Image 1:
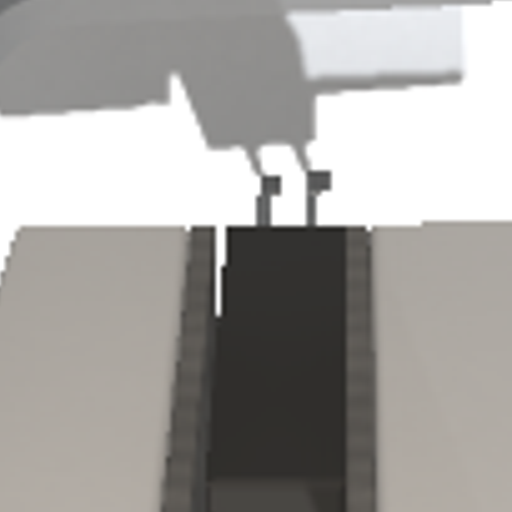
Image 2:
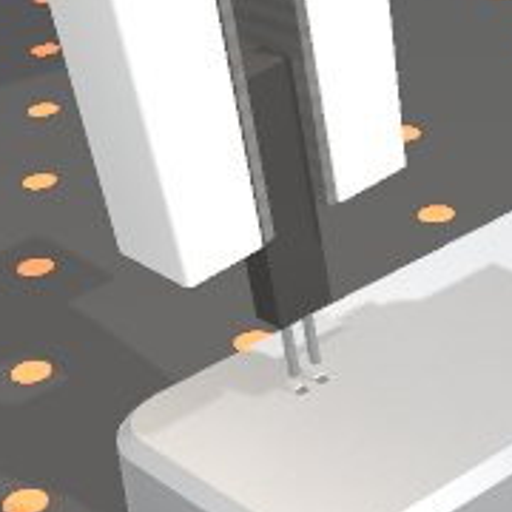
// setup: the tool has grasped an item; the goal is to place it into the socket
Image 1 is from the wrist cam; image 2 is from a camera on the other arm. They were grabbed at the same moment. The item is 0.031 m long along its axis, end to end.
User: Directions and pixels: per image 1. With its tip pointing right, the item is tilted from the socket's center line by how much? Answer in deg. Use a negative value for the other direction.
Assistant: +5
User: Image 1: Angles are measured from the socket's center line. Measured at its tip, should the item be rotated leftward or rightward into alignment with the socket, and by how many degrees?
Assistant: Leftward, 5°
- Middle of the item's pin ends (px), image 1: (287, 199)
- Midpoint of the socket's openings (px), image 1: (294, 183)
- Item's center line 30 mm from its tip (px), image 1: (276, 504)
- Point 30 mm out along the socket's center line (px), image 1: (340, 480)
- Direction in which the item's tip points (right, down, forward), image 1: [0.00, -0.25, 0.97]
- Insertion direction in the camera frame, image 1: [-0.08, -0.25, 0.96]
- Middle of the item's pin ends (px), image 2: (305, 368)
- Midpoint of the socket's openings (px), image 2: (311, 383)
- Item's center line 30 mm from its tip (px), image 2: (251, 76)
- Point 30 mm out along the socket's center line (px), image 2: (280, 86)
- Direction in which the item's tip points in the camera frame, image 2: [0.16, 0.83, 0.53]
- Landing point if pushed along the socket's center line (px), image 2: (307, 386)
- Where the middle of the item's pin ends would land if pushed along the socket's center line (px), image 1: (285, 183)
